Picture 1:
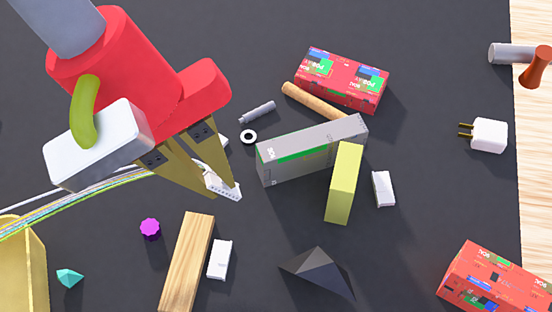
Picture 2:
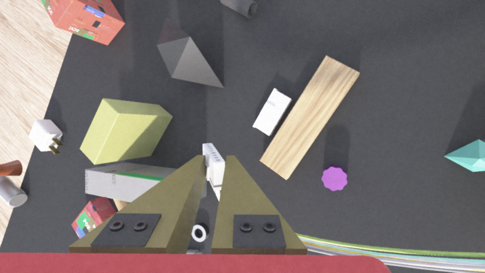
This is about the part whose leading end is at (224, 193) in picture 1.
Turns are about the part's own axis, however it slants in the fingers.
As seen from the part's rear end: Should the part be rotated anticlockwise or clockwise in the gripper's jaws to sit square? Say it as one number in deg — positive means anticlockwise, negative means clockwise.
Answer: +19
